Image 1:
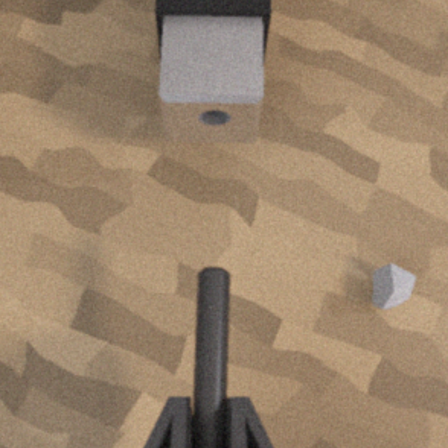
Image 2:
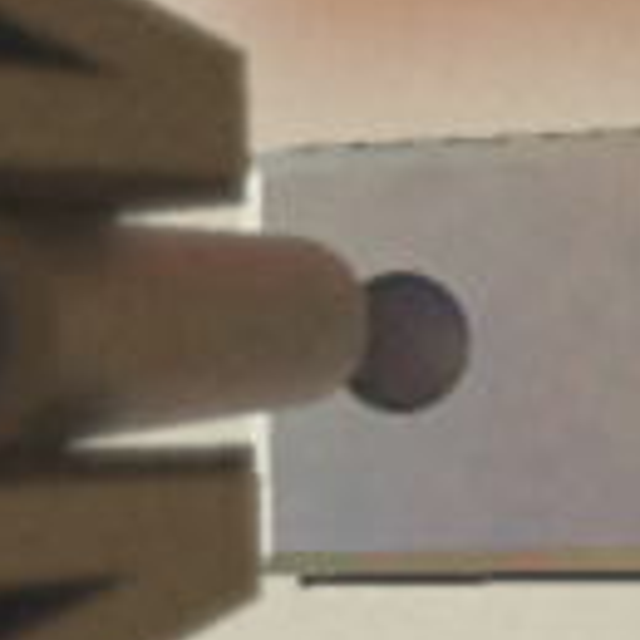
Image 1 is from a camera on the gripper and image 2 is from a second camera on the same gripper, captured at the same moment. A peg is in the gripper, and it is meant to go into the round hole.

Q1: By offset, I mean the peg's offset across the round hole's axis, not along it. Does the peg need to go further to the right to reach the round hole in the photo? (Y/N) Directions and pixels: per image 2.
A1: N
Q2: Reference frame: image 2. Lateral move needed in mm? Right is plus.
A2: -1.7 mm
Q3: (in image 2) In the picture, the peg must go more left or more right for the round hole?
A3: More left
